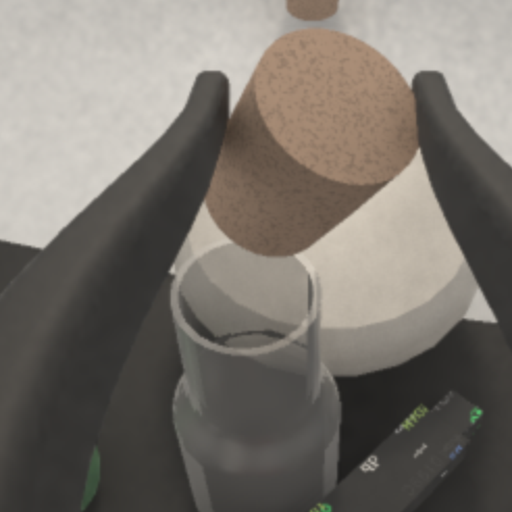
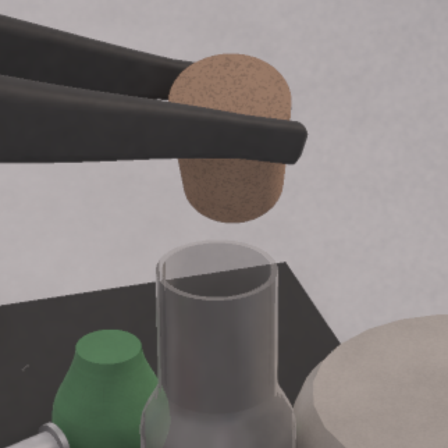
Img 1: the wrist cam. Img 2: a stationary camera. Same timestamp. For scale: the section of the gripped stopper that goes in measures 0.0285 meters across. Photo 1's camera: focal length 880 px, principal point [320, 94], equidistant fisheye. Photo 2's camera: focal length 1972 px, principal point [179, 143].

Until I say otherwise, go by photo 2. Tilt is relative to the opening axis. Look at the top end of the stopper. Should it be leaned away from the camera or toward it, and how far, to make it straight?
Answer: Away from the camera, 27 degrees

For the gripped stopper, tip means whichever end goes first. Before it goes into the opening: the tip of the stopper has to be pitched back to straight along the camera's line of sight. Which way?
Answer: Toward the lens

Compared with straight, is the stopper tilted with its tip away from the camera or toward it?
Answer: It's tilted with its tip away from the camera.

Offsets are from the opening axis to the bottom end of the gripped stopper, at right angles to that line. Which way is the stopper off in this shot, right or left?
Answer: It's off to the right.

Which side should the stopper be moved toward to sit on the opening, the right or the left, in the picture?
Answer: left

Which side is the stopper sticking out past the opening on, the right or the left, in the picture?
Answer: right

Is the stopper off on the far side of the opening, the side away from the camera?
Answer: No
